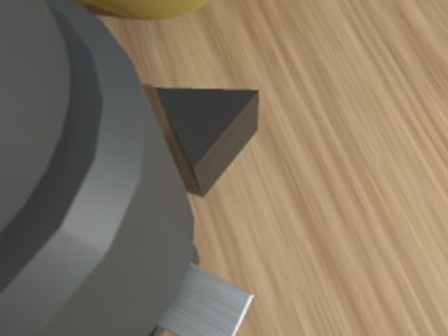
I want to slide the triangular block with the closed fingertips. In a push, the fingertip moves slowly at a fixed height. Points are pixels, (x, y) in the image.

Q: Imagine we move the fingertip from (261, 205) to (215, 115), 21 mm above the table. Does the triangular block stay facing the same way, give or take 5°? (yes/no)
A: no
